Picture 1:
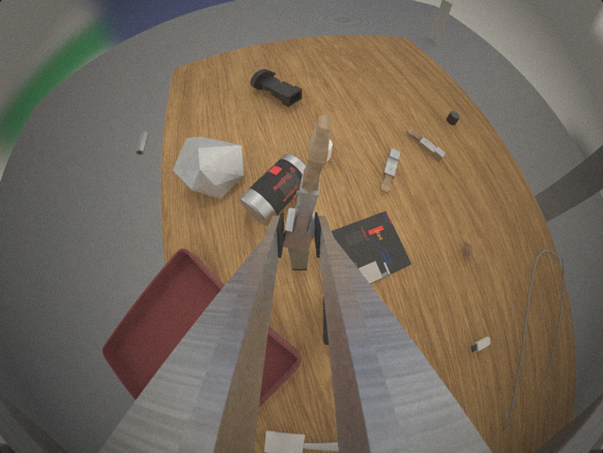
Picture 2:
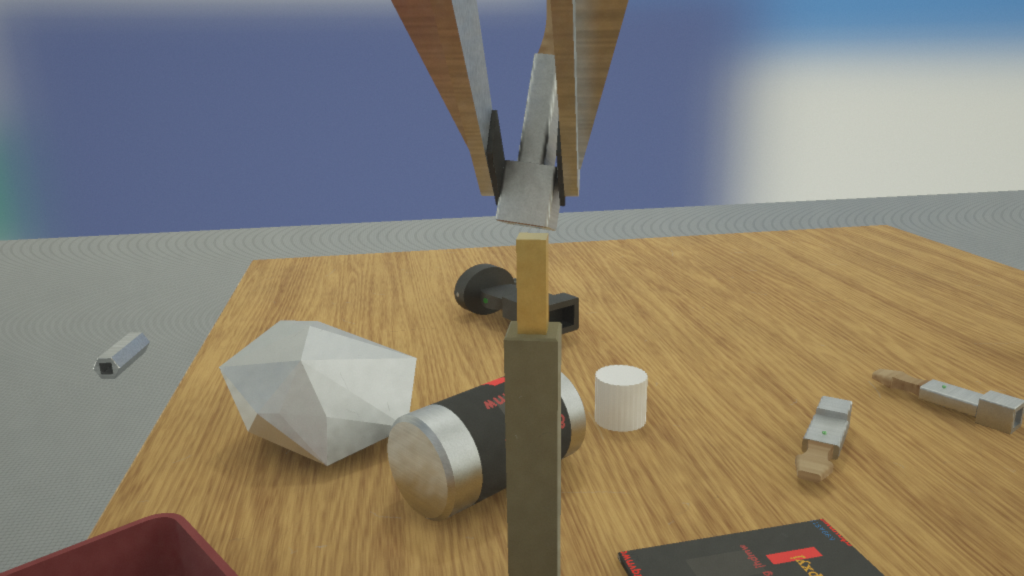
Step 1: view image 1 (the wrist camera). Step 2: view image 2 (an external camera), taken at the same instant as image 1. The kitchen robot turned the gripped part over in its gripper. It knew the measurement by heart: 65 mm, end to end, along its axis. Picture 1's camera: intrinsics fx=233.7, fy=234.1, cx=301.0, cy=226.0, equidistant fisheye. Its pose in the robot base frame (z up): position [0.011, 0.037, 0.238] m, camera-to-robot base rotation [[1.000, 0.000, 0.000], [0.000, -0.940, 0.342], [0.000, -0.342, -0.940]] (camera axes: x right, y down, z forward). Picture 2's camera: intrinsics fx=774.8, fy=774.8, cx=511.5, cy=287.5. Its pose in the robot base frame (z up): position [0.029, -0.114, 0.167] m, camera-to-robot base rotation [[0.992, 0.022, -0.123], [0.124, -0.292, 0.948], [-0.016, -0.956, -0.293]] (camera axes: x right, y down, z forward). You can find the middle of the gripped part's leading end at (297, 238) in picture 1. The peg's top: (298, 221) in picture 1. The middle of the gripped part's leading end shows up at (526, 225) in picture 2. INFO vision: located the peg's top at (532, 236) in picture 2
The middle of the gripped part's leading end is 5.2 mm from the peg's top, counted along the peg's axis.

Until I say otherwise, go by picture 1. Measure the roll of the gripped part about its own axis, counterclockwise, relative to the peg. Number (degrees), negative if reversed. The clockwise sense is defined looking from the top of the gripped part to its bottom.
-7.1

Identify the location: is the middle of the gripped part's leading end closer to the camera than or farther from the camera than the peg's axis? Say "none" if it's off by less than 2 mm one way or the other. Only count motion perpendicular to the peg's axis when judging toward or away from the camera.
closer

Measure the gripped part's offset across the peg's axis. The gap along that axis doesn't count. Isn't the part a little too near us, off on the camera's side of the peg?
Yes

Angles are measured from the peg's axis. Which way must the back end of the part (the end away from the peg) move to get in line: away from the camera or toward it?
Toward it

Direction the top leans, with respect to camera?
Away from the camera.

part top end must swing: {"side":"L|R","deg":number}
{"side":"L","deg":9.0}

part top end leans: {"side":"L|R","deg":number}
{"side":"R","deg":9.0}

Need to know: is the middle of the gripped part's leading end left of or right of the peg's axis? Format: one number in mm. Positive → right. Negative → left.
-1.0

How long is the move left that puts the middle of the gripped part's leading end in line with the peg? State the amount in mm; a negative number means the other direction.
-1.0

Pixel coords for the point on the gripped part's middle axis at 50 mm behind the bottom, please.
(315, 159)

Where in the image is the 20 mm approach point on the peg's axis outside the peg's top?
(297, 205)

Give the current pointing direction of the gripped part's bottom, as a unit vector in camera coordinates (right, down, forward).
[-0.14, 0.57, 0.81]

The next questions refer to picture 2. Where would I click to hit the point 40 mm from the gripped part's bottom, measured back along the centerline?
(552, 63)

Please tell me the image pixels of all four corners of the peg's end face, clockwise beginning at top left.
(519, 232), (548, 233), (546, 239), (516, 239)

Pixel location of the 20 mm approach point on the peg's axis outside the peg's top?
(531, 159)

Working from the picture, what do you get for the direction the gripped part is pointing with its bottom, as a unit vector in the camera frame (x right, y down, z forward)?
[-0.16, 0.99, 0.05]

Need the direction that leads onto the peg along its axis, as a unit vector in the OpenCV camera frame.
[0.02, 0.96, 0.29]

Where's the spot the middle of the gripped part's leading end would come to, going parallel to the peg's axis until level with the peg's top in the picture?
(526, 246)

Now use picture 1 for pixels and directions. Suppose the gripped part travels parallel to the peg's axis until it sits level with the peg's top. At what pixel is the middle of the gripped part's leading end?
(297, 241)

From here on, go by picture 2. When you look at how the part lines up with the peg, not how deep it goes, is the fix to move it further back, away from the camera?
Yes

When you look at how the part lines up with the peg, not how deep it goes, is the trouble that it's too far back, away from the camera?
No
